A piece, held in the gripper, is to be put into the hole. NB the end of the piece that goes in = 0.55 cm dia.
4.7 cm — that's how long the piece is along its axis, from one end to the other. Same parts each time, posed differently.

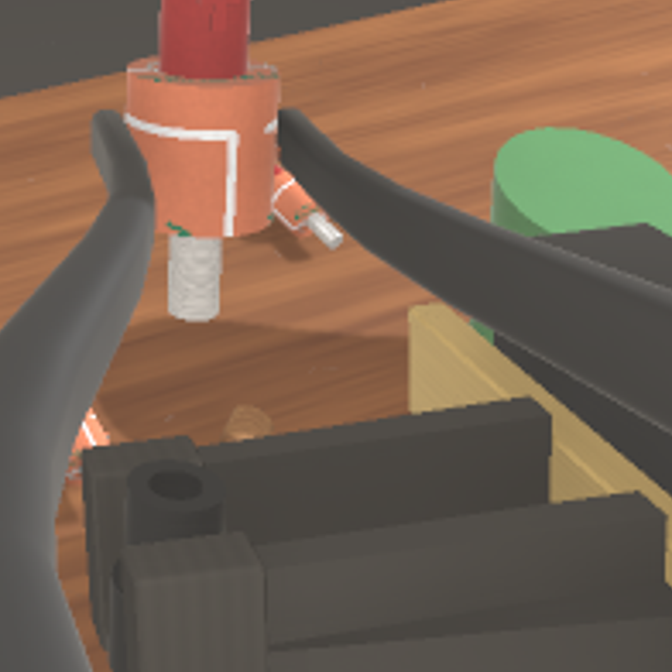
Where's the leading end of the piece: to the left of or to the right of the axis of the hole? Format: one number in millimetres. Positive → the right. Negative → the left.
1
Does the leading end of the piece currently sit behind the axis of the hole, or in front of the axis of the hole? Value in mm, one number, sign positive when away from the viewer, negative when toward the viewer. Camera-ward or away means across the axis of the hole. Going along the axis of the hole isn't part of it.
-1
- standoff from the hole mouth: 22 mm

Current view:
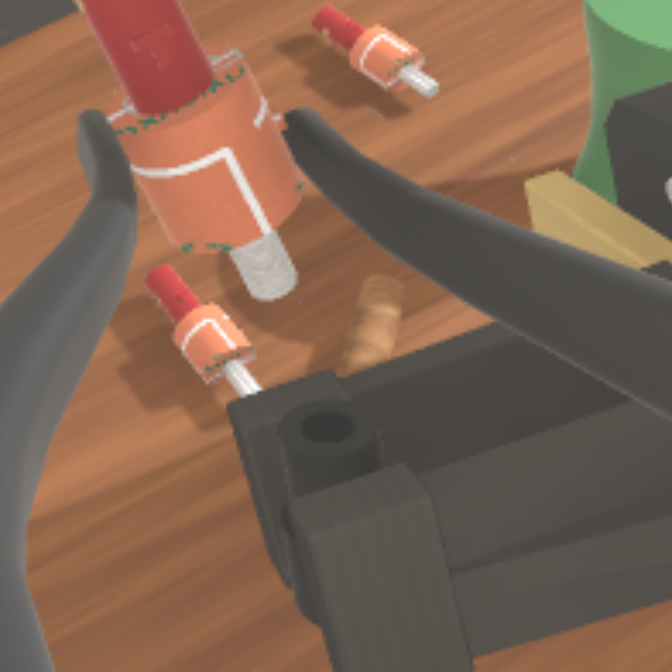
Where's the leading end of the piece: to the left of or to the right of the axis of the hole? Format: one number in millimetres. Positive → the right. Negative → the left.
-3
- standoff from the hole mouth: 19 mm

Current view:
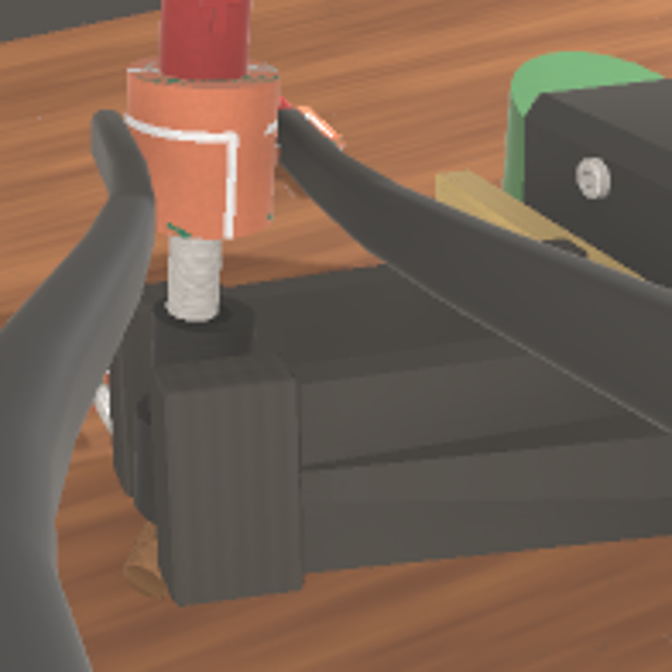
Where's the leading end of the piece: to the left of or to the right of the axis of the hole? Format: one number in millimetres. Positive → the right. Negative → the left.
-1
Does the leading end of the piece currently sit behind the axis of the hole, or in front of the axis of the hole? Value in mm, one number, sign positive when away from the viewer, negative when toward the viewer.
-2
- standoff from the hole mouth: 1 mm

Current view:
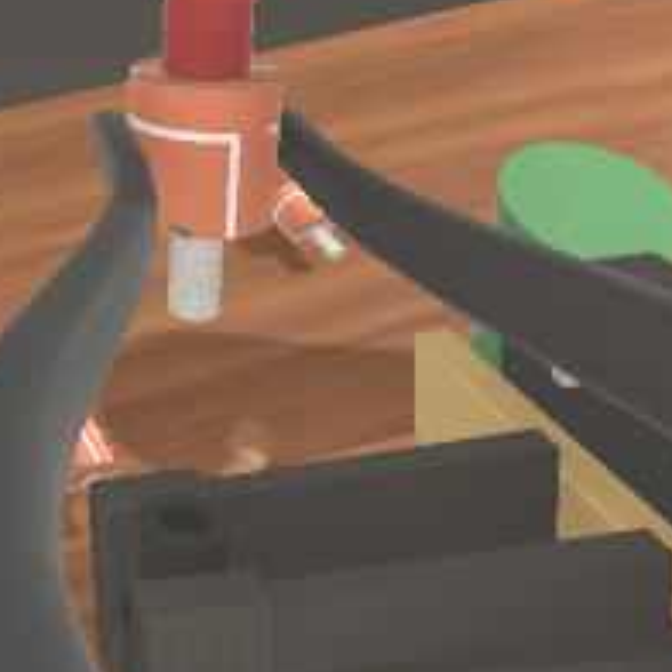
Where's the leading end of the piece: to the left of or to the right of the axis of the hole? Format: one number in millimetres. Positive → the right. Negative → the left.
0
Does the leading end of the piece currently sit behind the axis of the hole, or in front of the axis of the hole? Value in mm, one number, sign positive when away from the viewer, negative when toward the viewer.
0
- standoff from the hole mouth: 26 mm

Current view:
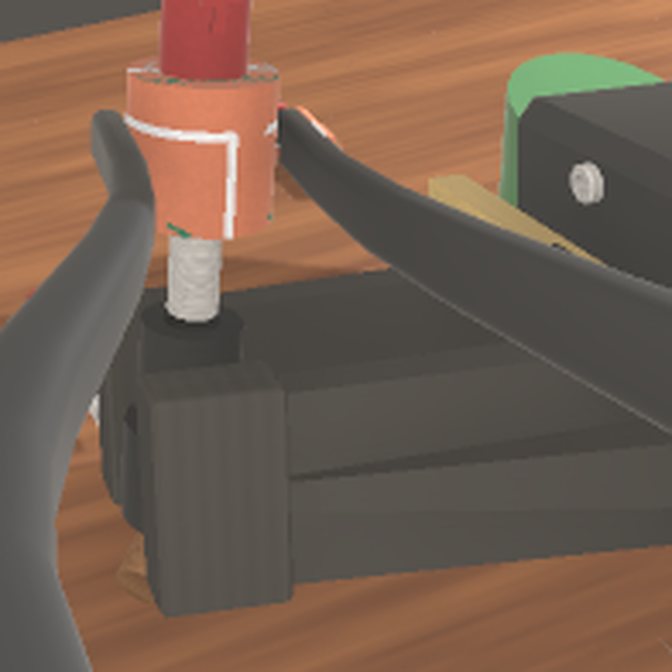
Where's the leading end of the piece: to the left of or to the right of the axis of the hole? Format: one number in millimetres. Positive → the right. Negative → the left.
0
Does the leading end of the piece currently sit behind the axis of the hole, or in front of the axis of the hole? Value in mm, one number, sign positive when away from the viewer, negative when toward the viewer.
0
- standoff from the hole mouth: 1 mm

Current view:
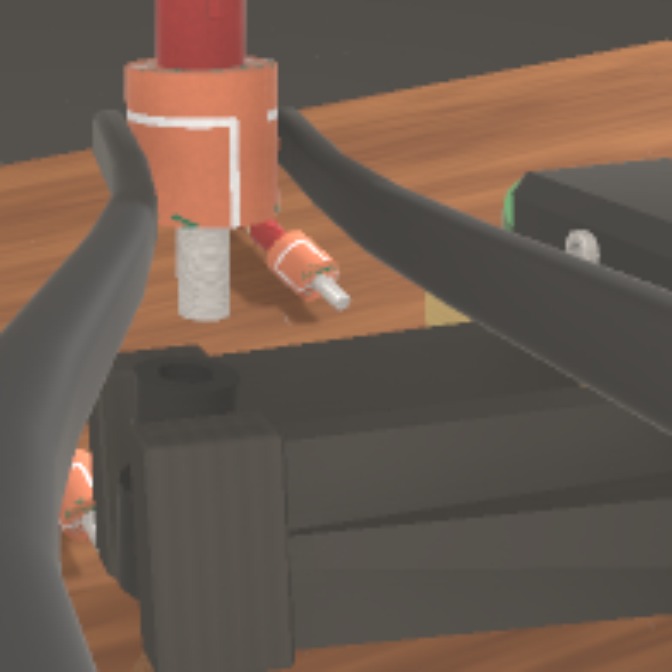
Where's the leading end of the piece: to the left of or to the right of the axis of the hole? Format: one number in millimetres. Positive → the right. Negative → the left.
2
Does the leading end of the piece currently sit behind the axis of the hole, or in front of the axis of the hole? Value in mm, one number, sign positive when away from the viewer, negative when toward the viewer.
1
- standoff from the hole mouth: 7 mm

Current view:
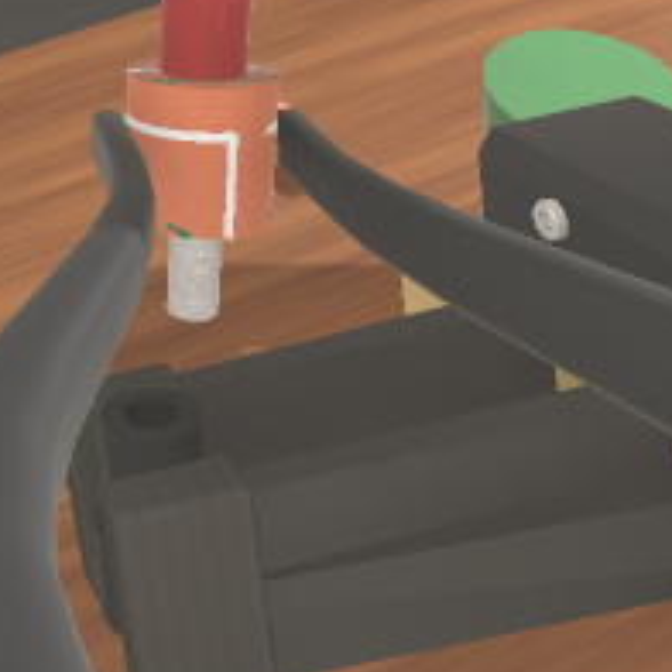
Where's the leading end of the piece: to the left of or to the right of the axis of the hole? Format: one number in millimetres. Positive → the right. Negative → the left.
5
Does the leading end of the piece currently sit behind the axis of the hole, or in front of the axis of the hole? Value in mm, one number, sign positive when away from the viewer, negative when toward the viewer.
8
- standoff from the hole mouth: 8 mm

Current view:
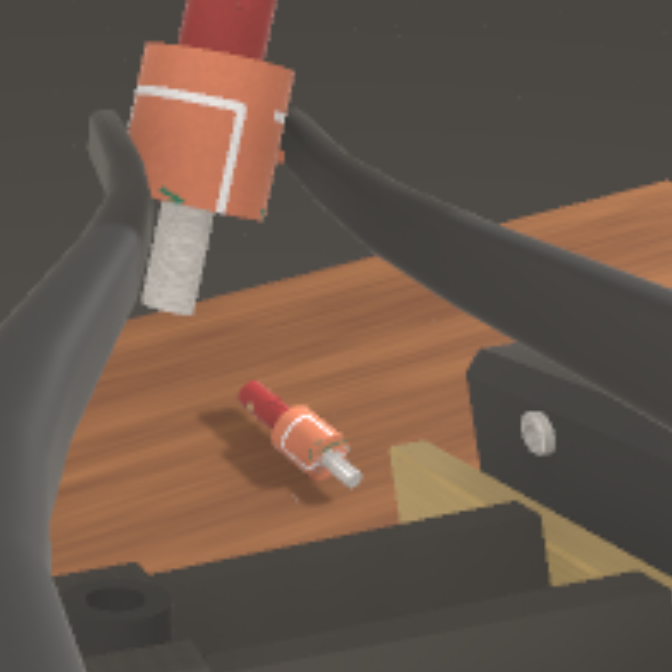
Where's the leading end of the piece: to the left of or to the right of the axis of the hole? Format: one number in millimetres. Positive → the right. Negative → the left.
7
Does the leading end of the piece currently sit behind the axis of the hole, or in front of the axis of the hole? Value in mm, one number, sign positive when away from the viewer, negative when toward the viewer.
8
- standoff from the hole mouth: 28 mm
